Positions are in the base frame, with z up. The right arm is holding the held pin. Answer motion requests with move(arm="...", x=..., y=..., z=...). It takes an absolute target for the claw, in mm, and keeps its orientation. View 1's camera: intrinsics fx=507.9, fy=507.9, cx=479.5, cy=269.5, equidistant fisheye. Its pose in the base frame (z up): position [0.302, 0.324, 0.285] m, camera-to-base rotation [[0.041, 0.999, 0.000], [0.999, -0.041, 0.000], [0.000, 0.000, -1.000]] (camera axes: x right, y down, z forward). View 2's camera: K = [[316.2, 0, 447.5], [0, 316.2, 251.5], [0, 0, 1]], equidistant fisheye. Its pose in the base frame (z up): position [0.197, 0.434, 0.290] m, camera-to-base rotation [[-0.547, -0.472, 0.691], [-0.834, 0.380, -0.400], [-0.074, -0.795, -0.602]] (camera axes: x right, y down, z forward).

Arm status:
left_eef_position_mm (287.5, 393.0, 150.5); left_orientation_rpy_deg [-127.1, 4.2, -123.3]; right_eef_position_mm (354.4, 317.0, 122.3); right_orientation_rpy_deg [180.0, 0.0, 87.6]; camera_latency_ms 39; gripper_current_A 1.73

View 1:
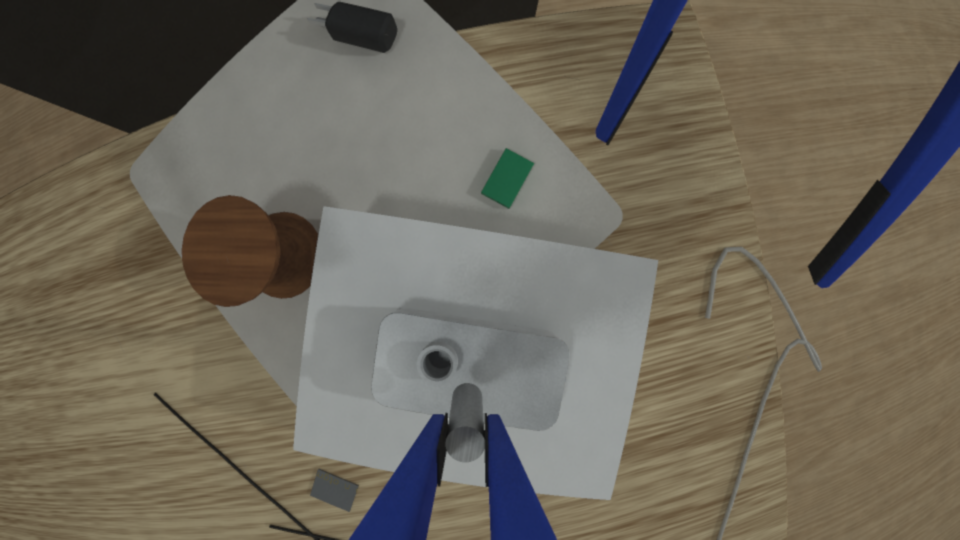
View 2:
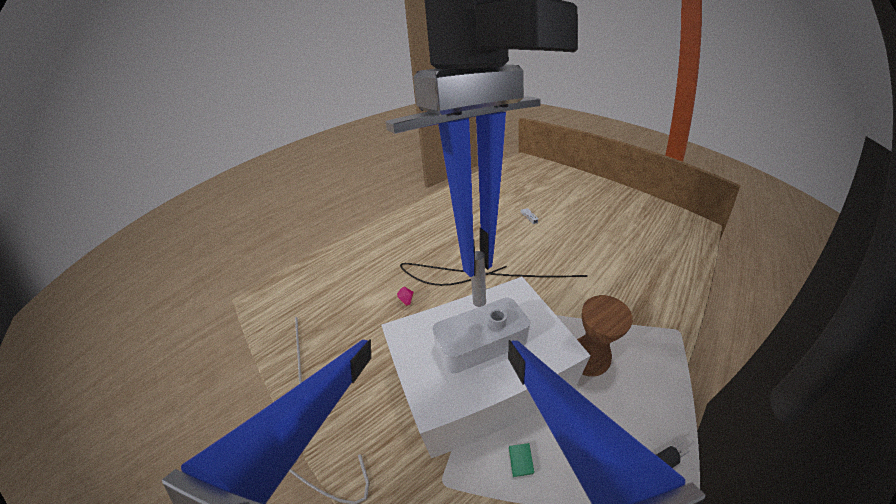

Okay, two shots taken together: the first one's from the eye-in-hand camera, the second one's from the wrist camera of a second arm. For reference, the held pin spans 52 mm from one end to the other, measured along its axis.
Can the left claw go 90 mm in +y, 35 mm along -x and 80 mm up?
move(arm="left", x=252.5, y=483.0, z=230.5)

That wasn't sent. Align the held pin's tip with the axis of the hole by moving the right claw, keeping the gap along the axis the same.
move(arm="right", x=344.1, y=303.7, z=122.3)
